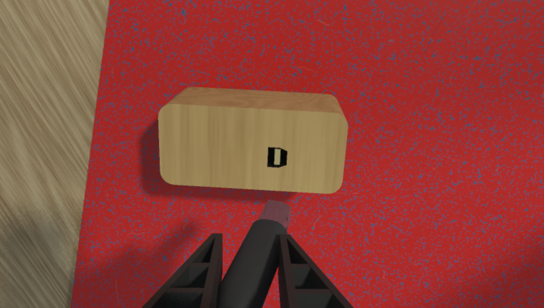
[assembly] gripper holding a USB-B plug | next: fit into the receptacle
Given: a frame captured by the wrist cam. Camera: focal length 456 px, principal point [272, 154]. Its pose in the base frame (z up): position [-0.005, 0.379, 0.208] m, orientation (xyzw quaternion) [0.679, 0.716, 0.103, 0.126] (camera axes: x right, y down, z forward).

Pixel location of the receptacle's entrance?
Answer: [277, 157]
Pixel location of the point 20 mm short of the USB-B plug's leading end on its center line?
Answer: [261, 250]
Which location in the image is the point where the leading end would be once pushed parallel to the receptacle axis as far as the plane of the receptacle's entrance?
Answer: [282, 165]
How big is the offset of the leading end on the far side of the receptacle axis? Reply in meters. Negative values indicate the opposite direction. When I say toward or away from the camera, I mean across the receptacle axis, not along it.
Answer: +0.0030
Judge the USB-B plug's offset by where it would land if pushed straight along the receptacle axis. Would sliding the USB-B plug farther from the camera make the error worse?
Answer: Yes
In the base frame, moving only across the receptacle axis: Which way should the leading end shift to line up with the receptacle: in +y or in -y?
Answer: -y
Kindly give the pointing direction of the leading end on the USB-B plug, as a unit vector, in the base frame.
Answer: [-0.12, 0.21, -0.97]
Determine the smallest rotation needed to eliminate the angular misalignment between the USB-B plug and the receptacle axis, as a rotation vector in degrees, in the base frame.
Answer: [-12, -7, 0]
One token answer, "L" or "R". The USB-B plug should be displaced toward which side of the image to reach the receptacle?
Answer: L
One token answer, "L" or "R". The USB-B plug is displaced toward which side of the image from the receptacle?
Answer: R
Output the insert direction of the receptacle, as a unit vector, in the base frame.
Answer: [0.00, 0.00, -1.00]
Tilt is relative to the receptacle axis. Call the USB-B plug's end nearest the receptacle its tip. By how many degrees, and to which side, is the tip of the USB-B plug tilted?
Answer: 12° to the right
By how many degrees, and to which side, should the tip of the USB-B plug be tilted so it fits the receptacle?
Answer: 12° to the left
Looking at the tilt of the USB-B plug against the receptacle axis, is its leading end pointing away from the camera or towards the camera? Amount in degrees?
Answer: 7° towards
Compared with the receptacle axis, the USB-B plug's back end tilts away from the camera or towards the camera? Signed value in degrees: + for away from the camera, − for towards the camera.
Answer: +7
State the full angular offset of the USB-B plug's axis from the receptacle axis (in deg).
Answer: 14
